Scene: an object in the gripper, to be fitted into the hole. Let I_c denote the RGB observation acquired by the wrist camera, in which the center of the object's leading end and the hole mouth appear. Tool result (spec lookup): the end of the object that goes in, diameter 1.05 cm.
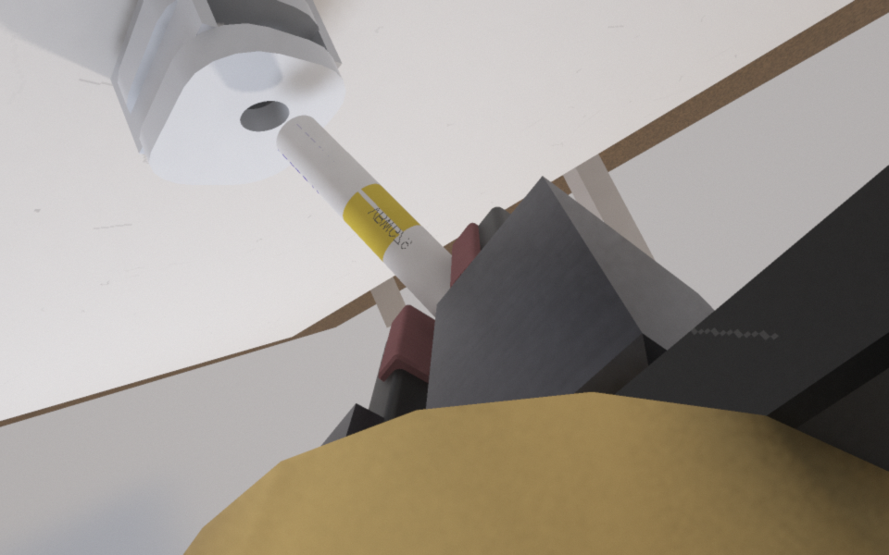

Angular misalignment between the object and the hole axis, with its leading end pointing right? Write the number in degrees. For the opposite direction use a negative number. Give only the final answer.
-16

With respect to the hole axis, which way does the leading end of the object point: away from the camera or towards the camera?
Away

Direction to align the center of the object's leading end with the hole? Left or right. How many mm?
5 mm left

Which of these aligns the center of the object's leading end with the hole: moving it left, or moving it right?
Left

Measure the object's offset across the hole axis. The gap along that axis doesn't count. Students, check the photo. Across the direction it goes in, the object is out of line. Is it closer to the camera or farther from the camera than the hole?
Closer

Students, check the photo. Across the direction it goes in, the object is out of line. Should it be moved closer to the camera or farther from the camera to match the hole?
Farther
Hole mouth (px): (265, 116)
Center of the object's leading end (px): (297, 136)
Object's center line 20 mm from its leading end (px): (354, 194)
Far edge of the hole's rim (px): (271, 129)
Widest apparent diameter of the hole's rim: 50 px
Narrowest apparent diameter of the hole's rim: 29 px
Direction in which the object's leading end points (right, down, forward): [-0.67, -0.69, 0.27]
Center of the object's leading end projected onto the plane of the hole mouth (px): (280, 97)
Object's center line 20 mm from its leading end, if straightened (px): (333, 217)
